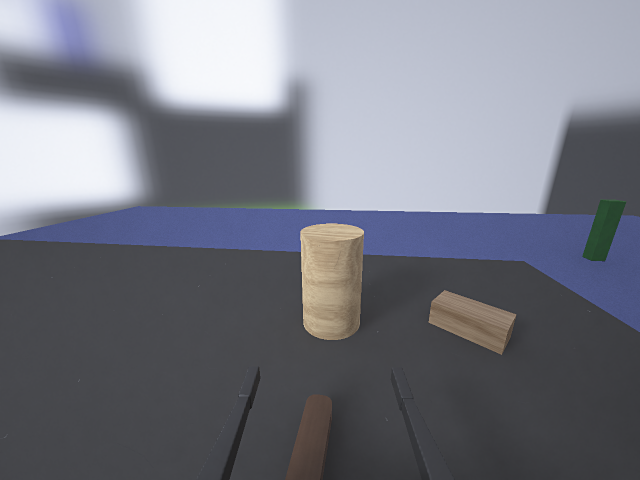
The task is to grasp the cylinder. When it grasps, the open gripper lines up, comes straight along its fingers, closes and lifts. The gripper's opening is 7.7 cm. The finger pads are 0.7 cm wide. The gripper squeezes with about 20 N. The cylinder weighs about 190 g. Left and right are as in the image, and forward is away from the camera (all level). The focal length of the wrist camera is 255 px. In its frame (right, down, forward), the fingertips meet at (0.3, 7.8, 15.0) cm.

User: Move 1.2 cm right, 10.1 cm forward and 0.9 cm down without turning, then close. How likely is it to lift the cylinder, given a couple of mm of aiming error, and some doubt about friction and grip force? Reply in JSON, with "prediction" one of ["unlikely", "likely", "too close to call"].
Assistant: {"prediction": "unlikely"}

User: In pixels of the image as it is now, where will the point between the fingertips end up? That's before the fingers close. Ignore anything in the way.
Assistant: (335, 297)

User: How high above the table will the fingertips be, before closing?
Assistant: 4.3 cm
